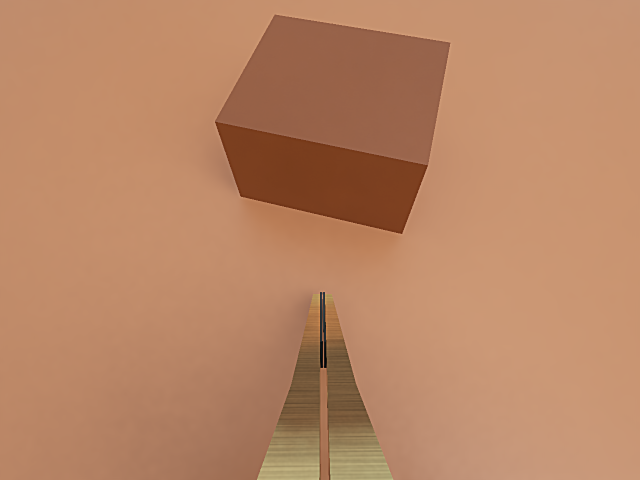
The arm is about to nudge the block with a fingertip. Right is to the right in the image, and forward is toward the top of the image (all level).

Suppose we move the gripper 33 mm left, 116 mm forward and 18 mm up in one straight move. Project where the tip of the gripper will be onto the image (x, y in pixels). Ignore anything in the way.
(251, 51)

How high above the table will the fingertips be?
22 mm

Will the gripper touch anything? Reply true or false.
true
